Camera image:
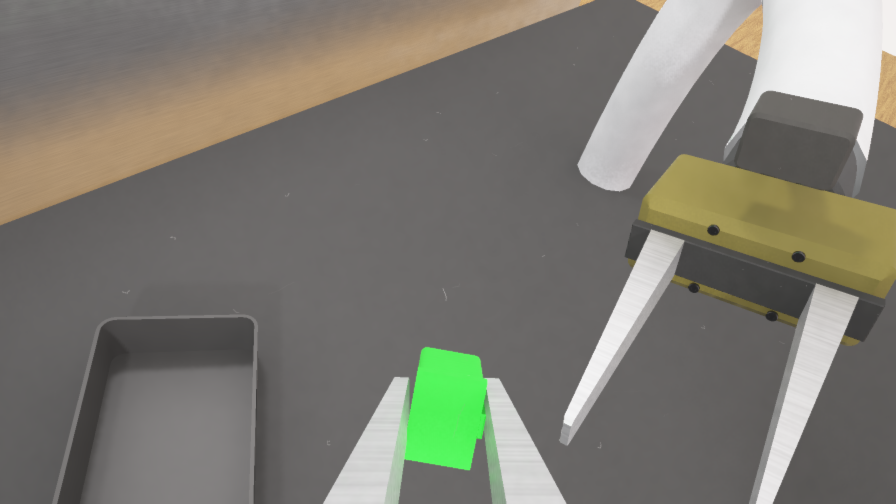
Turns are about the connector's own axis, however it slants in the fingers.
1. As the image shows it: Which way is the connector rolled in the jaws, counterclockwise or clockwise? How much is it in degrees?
clockwise, 10 degrees
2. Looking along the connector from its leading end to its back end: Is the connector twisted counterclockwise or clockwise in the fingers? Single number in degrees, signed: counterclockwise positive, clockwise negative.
10
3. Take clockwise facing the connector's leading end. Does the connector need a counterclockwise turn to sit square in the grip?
no
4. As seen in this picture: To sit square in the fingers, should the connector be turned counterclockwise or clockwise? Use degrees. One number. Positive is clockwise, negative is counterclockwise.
-10
